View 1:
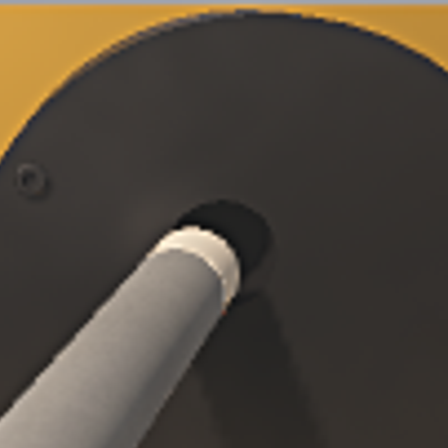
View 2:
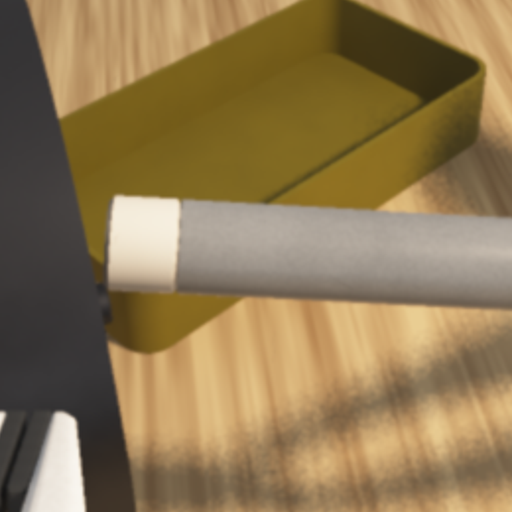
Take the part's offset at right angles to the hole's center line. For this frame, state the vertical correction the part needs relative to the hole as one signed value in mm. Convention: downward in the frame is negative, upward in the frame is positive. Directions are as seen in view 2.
+4.8 mm

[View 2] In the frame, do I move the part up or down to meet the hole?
up

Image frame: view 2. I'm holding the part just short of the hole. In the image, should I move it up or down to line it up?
up

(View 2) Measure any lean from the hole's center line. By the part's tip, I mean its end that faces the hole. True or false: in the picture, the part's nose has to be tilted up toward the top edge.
False

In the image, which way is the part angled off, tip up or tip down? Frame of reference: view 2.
Tip up

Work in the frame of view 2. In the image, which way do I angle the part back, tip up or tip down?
Tip down

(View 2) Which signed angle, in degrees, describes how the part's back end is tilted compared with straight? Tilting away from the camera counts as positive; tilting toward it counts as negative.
-9.1°

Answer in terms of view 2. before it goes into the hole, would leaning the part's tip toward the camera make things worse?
no

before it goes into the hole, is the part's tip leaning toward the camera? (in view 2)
no

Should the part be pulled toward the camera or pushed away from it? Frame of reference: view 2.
pushed

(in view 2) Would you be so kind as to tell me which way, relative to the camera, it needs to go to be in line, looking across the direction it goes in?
Away from the camera

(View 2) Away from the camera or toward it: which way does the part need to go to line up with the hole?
away
